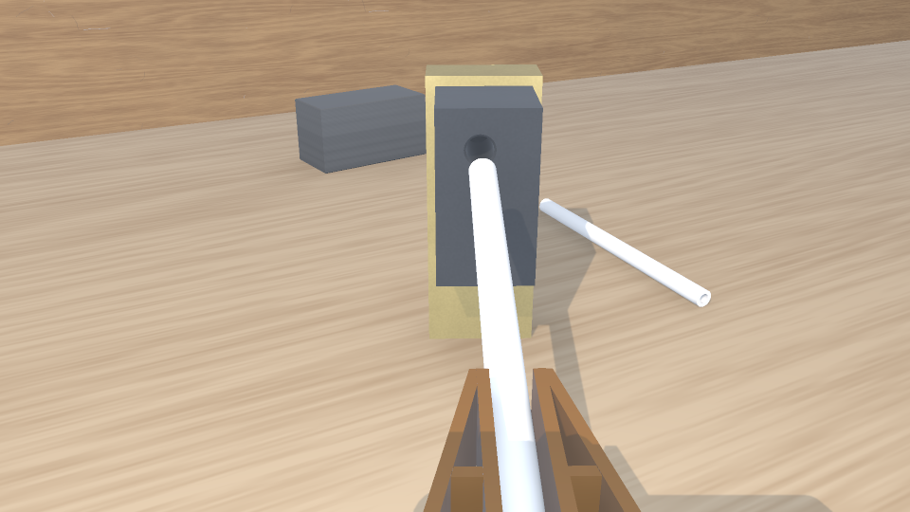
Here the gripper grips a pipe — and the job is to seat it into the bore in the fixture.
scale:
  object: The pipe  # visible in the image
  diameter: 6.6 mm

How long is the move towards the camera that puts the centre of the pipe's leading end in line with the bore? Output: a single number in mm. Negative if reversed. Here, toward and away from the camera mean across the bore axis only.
-2
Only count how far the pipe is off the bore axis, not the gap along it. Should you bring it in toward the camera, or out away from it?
Out away from it
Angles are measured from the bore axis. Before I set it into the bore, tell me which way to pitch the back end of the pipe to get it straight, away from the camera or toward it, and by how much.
Toward the camera by 9°
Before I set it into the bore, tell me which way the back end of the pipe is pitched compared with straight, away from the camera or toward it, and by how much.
Away from the camera by 9°
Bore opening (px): x=480, y=150
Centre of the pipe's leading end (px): x=482, y=170
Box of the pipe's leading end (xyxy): [468, 158, 496, 183]
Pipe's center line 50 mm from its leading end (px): x=495, y=291
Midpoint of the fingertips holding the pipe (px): x=509, y=408
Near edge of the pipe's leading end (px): x=480, y=158
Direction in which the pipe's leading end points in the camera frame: [-0.02, -0.54, 0.84]
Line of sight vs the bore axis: 16 deg
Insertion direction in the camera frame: [-0.01, -0.41, 0.91]
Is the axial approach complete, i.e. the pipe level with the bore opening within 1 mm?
No
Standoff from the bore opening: 25 mm
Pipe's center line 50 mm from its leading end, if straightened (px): x=494, y=255
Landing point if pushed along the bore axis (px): x=478, y=142
